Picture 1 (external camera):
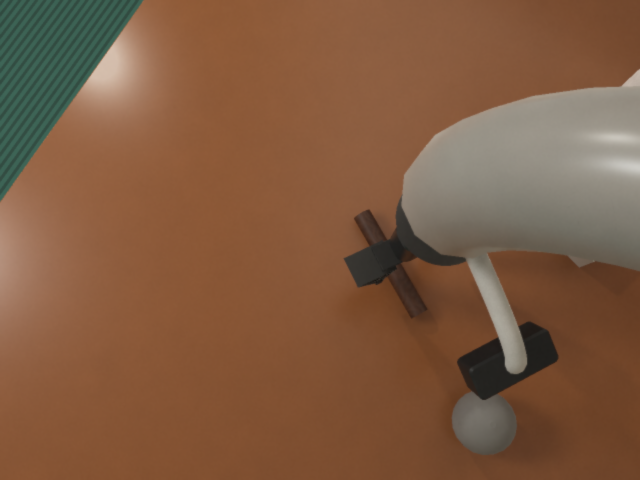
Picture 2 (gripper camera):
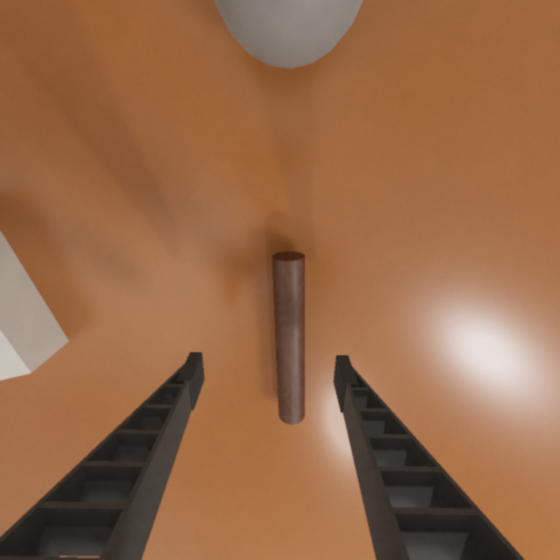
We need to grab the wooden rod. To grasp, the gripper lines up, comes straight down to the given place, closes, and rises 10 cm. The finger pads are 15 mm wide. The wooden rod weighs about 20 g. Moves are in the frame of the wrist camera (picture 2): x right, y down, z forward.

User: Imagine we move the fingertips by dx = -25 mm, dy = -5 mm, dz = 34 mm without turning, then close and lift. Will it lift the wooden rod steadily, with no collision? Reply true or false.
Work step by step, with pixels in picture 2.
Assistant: Open fingertips: [178, 342] and [285, 344]
Their height above the table: 10 mm
Way in: a finger hits the wooden rod at [290, 341].
Answer: false
